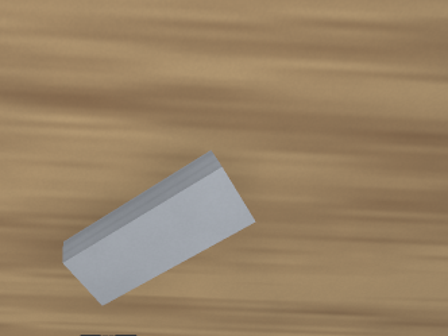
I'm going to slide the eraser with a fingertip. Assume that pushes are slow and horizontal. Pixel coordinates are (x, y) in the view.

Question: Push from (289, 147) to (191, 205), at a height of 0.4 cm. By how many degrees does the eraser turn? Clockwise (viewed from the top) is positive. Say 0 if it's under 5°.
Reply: 0

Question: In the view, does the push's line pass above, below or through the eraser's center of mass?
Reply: Through it

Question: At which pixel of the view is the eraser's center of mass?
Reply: (153, 232)
